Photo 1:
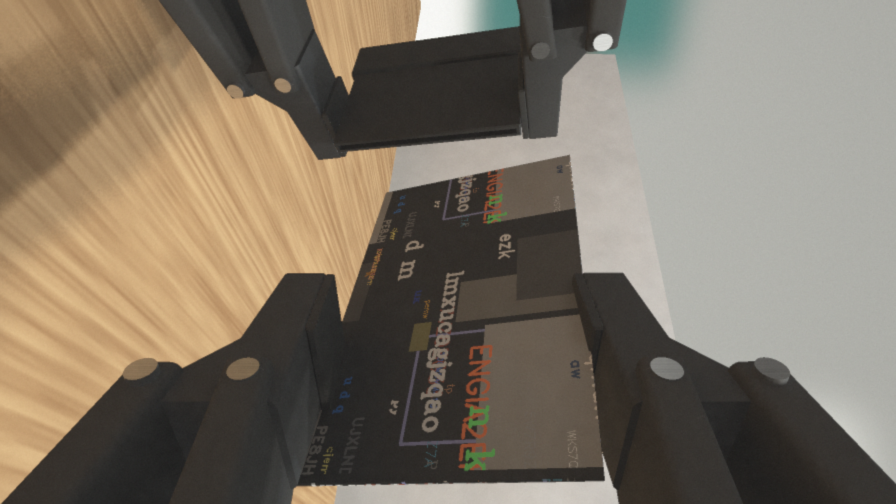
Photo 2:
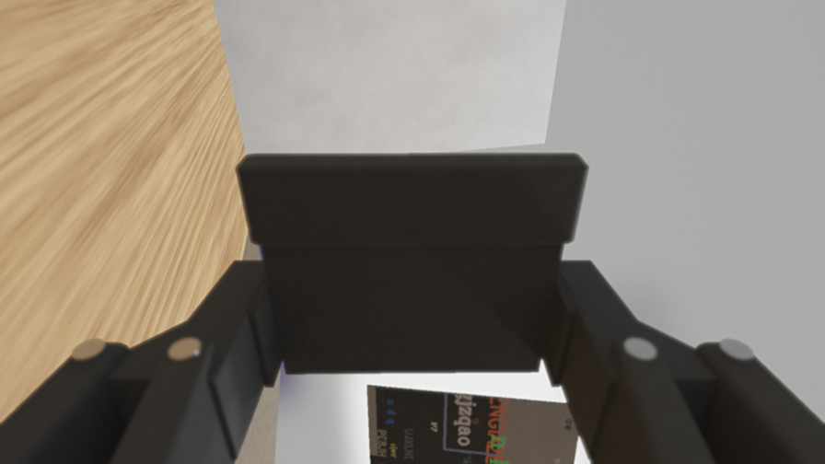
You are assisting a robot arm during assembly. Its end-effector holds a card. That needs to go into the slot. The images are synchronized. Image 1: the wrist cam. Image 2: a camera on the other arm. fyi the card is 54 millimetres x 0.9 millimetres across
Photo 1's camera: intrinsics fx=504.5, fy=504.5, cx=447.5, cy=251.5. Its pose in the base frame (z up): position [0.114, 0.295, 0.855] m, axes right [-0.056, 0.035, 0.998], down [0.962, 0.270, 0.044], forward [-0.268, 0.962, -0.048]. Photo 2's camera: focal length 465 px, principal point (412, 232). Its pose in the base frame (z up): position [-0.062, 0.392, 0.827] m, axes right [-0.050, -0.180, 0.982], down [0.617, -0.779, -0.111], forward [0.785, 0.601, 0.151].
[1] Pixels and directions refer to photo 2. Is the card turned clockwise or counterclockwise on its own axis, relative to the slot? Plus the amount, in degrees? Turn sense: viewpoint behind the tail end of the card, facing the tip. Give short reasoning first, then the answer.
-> Across its tip, its midline runs from (371, 385) to (577, 404)
Matched to the slot, that would run from (369, 395) to (573, 393)
So it's rolled about 8° counterclockwise
Final answer: Counterclockwise, 8 deg
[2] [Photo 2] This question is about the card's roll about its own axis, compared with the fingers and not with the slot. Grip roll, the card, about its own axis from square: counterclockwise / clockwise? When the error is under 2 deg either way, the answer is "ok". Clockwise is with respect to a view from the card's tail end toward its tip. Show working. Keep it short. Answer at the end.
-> Across its tip, its midline runs from (371, 385) to (577, 404)
Square in the fingers, that would run from (369, 406) to (567, 382)
So it's rolled about 18° counterclockwise
Final answer: Counterclockwise
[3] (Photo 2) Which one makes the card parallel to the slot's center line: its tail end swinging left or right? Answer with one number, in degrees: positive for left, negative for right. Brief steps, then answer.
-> Tip at (471, 394)
20 mm back along its center line: (468, 455)
If it were straight, that would be at (467, 444)
The difference has a component of 1.2 px right
At about 3.74 px/mm, that's 1.2 / 3.74 = 0.3 mm
Its tail end leans asin(0.3 / 20) = 1° that way, so its tip points left
Final answer: +1
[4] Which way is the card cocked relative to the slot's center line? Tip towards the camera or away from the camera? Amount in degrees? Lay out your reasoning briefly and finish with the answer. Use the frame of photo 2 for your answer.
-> Tip at (471, 394)
20 mm back along its center line: (468, 455)
If it were straight, that would be at (467, 444)
The difference has a component of 11.4 px towards the camera
At about 3.37 px/mm, that's 11.4 / 3.37 = 3.4 mm
Its tail end leans asin(3.4 / 20) = 10° that way, so its tip points away from the camera
Final answer: Away, 10 deg
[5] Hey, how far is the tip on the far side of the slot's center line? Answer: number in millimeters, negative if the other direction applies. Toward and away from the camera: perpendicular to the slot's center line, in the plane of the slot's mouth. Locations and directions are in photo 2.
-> +5.0
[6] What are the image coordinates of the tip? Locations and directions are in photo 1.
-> (473, 175)
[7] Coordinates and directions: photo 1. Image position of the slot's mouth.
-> (424, 139)
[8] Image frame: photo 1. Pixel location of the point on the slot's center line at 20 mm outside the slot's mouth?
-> (416, 188)
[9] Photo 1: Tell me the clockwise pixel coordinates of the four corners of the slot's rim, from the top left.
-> (339, 145), (514, 128), (514, 133), (341, 150)
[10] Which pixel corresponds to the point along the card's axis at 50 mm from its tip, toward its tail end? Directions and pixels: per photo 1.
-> (454, 311)
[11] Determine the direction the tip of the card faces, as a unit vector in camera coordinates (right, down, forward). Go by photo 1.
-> [0.12, -0.68, 0.72]
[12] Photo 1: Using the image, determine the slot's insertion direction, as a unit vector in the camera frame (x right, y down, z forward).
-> [0.08, -0.80, 0.60]
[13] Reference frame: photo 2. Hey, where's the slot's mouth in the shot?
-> (412, 367)
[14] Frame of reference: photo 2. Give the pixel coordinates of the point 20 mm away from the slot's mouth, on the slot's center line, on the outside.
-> (412, 424)
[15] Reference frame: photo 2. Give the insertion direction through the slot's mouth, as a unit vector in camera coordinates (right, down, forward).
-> [0.00, -0.86, -0.51]
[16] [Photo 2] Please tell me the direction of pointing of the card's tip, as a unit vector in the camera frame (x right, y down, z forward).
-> [0.00, -0.93, -0.36]
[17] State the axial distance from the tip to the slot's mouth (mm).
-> 13.2 mm
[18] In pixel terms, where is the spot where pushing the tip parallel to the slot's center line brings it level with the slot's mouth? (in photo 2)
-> (475, 356)
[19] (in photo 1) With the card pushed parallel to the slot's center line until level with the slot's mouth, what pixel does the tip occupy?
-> (475, 144)
